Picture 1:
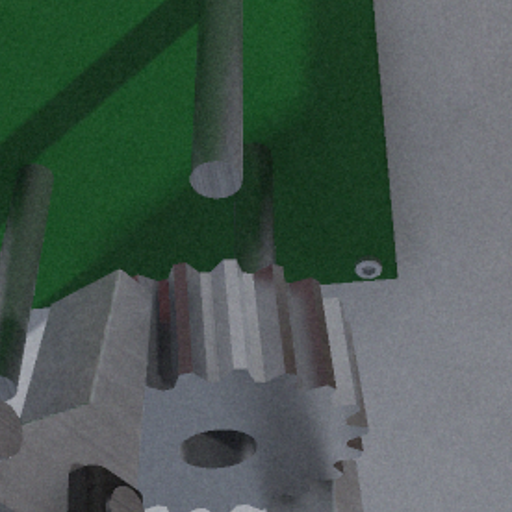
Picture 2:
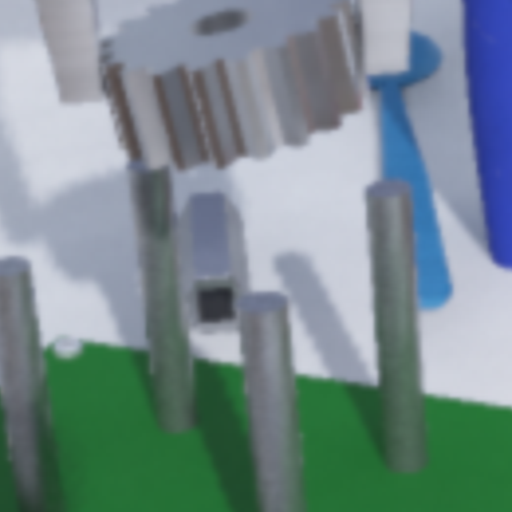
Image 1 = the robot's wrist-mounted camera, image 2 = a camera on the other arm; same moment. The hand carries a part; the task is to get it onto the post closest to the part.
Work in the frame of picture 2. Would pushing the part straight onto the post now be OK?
No. Swing the part's tail end 8° right, pivoting on its leading end. Then slide it straight on.
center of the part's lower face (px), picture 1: (209, 342)
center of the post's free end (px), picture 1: (216, 179)
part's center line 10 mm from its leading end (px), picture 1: (215, 423)
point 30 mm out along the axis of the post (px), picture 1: (211, 371)
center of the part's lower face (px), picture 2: (244, 116)
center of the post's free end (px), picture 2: (262, 301)
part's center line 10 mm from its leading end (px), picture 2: (226, 43)
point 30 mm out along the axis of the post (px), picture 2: (242, 87)
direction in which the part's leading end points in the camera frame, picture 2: [0.25, 0.89, 0.39]
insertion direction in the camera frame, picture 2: [0.11, 0.91, 0.40]
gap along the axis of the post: 25.9 mm
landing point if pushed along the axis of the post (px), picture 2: (261, 300)
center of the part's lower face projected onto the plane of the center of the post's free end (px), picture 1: (214, 181)
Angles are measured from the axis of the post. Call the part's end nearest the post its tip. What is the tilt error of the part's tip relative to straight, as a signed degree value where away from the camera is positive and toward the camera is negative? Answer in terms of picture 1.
-6°
